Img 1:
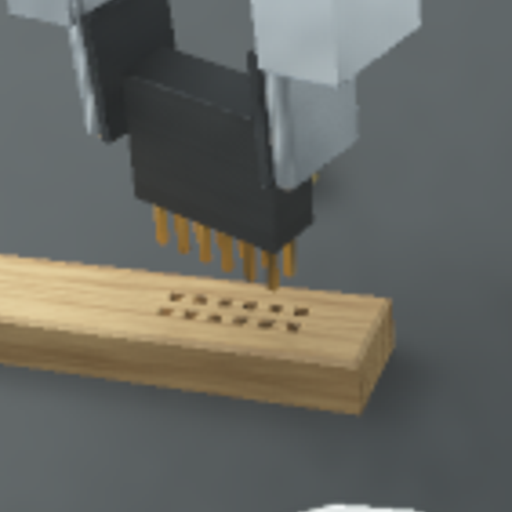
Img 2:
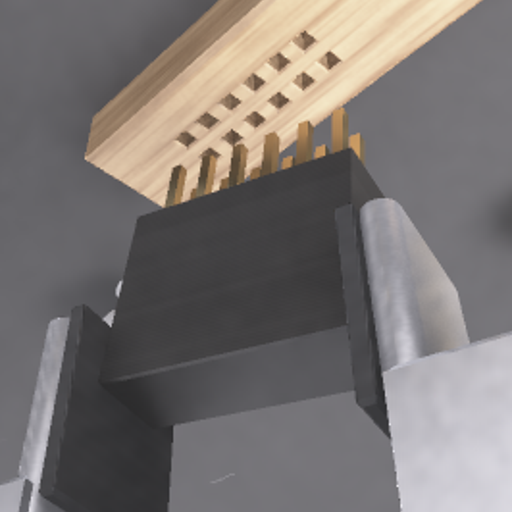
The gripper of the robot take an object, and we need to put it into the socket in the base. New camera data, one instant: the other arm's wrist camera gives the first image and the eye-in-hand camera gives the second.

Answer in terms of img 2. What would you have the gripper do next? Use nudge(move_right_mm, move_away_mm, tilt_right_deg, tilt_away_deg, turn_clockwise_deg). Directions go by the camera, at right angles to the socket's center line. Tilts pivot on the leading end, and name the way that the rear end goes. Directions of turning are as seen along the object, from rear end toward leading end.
nudge(-1.4, -0.5, 6, -2, -17)
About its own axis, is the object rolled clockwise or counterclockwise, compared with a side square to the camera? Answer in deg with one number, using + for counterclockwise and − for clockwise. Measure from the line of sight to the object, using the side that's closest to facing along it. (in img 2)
33
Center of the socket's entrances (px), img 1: [232, 311]
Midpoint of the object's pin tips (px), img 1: [225, 257]
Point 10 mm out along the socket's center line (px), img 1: [226, 265]
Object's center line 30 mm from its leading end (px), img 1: [216, 112]
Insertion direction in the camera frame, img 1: [0.13, 0.76, 0.64]
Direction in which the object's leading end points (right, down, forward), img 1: [0.07, 0.71, 0.70]
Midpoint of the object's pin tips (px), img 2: [265, 154]
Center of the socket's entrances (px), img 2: [254, 102]
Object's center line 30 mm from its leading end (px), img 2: [245, 340]
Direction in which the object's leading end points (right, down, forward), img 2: [0.12, -0.68, 0.72]
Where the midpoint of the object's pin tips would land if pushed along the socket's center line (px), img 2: [263, 105]
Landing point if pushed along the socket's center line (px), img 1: [232, 306]
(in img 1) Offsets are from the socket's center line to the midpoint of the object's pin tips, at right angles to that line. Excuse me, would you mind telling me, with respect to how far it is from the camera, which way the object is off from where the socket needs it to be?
Too far from the camera
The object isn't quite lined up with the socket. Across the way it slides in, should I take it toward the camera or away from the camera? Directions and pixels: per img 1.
toward
